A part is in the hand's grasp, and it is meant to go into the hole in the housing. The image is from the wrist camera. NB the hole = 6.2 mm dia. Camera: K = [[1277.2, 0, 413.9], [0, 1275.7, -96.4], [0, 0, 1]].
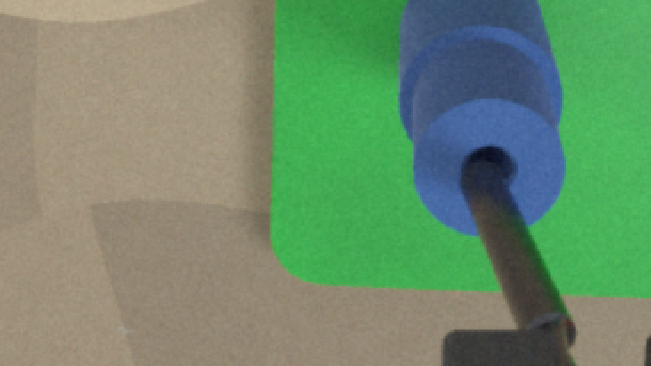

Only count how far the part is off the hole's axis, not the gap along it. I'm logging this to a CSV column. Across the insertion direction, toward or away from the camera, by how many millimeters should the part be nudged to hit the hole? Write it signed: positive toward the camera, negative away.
0.9
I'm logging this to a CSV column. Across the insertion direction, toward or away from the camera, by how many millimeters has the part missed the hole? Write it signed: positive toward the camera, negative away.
-0.9
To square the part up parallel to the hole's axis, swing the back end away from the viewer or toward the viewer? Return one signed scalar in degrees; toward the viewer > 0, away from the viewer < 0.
+1.2
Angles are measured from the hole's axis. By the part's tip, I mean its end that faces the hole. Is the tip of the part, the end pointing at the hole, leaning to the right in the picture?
No
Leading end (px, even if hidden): (480, 179)
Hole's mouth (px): (489, 169)
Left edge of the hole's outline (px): (465, 172)
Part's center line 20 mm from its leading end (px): (517, 263)
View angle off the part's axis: 30.7 degrees
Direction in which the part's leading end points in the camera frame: [-0.16, -0.27, 0.95]
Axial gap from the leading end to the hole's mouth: 0.5 mm
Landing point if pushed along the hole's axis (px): (480, 177)
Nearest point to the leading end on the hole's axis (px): (489, 171)
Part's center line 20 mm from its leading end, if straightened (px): (489, 264)
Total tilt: 9.1 degrees
